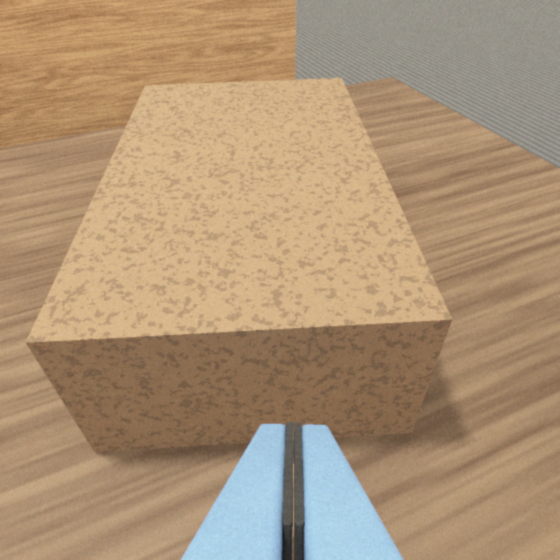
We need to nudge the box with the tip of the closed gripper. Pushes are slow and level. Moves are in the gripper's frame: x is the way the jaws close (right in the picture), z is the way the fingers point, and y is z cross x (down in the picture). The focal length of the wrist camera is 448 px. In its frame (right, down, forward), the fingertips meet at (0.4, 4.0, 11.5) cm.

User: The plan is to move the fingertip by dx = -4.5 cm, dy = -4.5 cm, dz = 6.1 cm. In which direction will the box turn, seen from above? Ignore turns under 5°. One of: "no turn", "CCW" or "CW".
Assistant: CW
